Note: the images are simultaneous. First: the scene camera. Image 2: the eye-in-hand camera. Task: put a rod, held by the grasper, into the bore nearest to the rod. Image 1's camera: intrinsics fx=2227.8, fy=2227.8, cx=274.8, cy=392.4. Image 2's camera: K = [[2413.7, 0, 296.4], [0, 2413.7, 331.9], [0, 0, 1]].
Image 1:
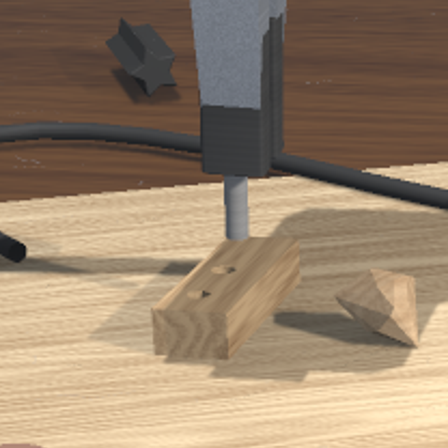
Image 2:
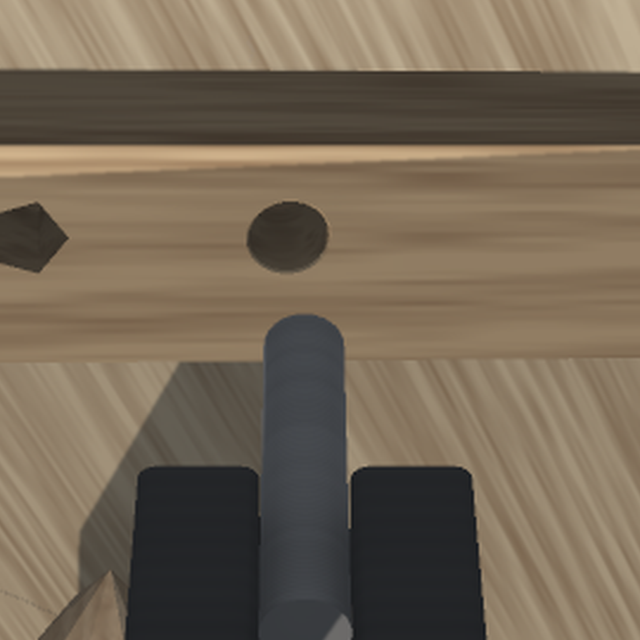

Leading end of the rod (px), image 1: (236, 236)
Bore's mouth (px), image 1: (223, 269)
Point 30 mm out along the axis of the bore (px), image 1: (218, 163)
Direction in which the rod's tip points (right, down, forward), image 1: [0.01, 0.89, 0.45]
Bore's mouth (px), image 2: (288, 237)
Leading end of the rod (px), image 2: (304, 346)
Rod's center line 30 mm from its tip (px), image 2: (305, 609)
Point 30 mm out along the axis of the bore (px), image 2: (326, 457)
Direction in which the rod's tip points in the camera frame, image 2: [0.00, -0.60, 0.80]
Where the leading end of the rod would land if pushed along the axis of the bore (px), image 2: (293, 280)
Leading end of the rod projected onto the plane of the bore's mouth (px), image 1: (238, 270)
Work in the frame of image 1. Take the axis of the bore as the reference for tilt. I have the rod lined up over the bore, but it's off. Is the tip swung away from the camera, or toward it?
Away from the camera.
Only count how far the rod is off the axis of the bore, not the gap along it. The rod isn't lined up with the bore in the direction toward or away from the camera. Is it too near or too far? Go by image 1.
Too near
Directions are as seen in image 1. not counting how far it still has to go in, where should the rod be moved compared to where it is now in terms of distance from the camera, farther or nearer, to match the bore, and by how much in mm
farther, 1 mm
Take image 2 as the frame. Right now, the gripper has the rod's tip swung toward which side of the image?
Right
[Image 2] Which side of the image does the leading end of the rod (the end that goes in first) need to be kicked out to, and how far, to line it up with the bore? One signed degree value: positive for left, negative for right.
6°
